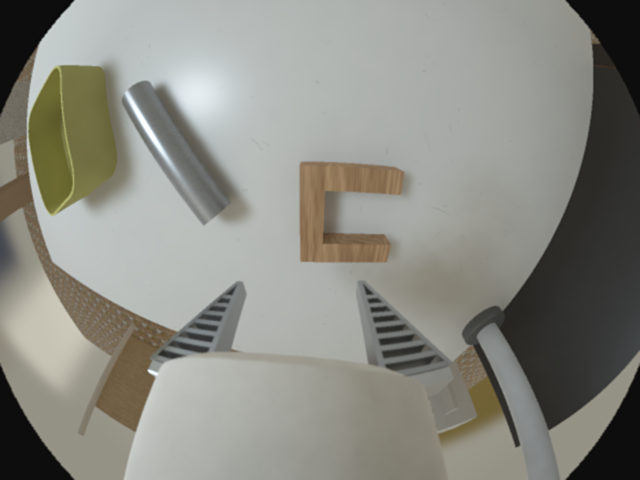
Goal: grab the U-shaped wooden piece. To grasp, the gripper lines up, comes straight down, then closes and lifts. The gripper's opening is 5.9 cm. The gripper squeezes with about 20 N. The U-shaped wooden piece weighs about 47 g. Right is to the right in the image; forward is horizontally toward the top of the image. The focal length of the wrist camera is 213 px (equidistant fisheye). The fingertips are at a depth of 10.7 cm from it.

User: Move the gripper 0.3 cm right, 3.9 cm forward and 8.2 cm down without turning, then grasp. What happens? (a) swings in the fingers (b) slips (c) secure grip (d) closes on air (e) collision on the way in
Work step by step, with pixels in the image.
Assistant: Open fingertips: (270, 177) and (346, 175)
Their height above the table: 1.0 cm
Way in: a finger hits the U-shaped wooden piece at (347, 184).
Answer: e
